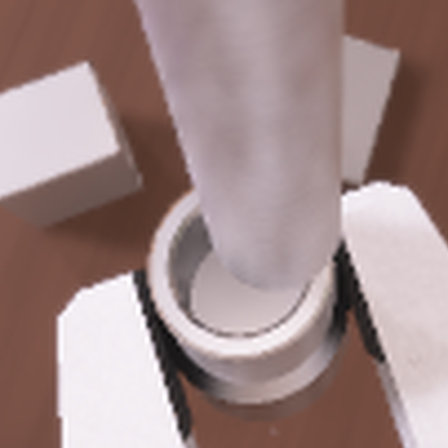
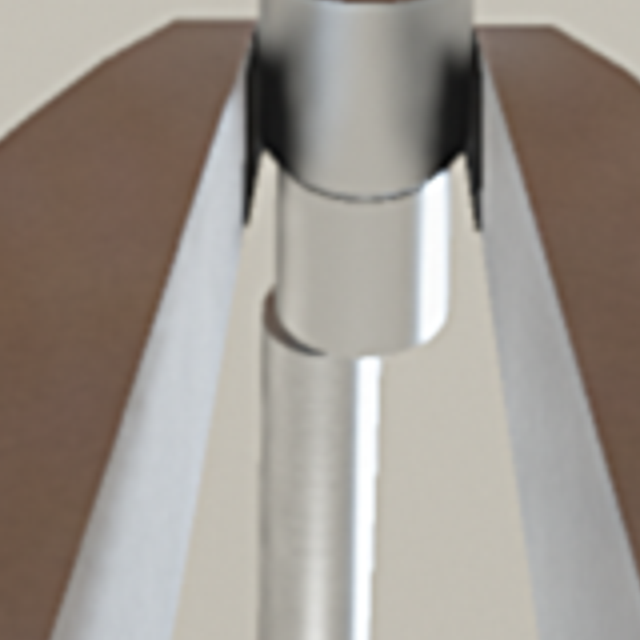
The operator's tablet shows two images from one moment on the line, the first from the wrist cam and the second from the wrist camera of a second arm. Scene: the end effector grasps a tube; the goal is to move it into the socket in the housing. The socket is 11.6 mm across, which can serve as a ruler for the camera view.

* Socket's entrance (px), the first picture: (240, 262)
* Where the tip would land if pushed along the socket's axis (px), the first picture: (277, 231)
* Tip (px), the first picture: (276, 224)
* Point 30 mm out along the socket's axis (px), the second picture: (356, 563)
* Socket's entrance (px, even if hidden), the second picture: (360, 298)
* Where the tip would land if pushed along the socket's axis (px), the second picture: (320, 286)
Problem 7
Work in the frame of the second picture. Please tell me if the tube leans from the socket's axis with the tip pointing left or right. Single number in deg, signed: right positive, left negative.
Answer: 1
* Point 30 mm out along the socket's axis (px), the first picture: (209, 165)
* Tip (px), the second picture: (320, 309)
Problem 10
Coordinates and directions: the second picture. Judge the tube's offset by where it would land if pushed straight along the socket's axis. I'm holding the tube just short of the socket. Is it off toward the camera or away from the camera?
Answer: It's off away from the camera.
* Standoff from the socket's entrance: 2.5 mm
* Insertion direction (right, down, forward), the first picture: [-0.01, 0.45, 0.89]
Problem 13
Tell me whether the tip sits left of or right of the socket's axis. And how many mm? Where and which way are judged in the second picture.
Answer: Left, 3.8 mm
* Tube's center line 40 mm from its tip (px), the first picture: (247, 28)
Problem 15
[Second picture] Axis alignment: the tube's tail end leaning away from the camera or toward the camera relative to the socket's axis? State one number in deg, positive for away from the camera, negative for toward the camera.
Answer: 2
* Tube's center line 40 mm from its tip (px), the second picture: (311, 634)
